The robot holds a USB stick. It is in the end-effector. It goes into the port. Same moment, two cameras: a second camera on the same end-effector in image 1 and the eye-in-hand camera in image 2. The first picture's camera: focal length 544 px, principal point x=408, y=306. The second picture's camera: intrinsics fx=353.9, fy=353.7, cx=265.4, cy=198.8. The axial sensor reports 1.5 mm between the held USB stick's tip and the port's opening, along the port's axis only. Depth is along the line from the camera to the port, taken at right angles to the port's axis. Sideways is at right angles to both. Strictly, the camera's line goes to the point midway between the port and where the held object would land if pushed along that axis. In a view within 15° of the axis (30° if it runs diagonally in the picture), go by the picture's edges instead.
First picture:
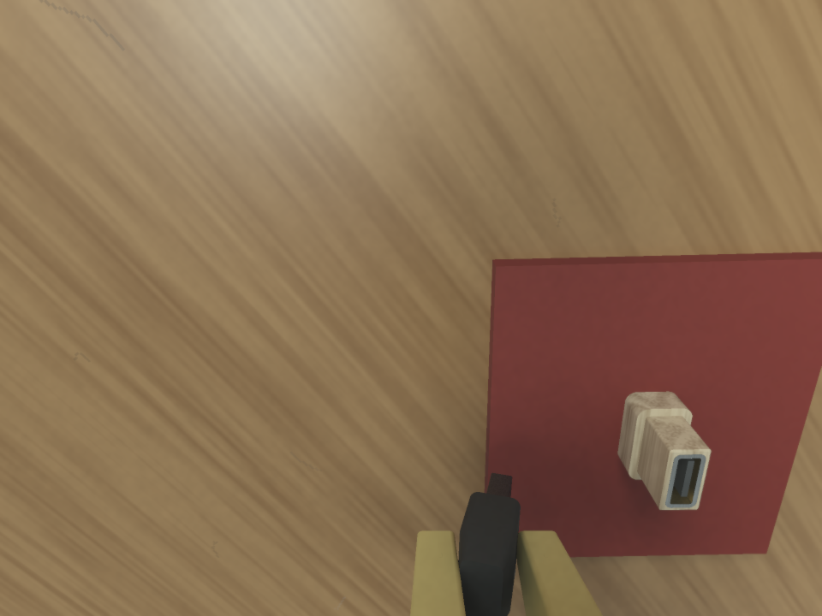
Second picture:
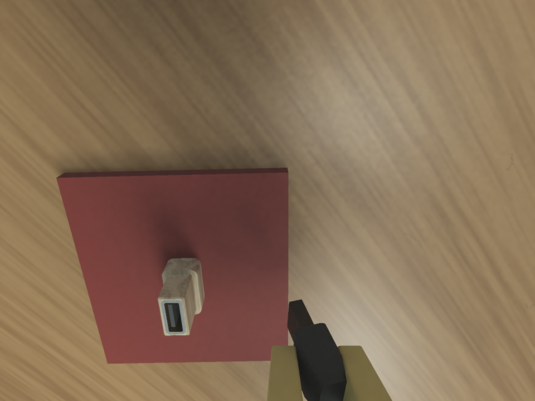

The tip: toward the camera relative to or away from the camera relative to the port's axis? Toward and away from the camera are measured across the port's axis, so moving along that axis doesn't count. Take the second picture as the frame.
toward
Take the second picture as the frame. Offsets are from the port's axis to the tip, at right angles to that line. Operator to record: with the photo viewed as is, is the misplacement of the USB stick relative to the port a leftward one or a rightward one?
Rightward
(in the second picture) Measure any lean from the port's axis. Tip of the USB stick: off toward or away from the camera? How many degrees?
Toward, 6°
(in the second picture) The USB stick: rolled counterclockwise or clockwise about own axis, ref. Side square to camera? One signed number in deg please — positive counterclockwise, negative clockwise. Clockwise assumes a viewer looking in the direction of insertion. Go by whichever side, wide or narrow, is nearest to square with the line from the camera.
-19
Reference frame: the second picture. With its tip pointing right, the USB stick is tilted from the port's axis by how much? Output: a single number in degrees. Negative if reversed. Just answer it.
-17
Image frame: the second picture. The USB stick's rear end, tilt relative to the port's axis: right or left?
right
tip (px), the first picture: x=500, y=498
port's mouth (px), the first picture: x=685, y=481
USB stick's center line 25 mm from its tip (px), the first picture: x=483, y=578
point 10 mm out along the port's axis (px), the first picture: x=708, y=515
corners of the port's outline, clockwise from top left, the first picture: x=678, y=458, x=701, y=458, x=691, y=503, x=669, y=504
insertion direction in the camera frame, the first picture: [0.00, -0.37, 0.93]
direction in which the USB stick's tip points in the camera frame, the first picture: [0.27, -0.23, 0.93]
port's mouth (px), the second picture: x=173, y=317
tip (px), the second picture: x=294, y=312
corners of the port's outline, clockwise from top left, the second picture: x=163, y=303, x=178, y=302, x=183, y=331, x=168, y=331
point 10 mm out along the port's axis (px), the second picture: x=166, y=340
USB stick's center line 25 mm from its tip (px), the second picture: x=325, y=383
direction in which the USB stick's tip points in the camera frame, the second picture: [-0.27, -0.50, 0.82]
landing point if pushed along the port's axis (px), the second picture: x=293, y=309
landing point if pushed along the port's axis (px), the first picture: x=499, y=493
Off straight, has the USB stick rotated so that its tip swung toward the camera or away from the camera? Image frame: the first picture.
Away from the camera
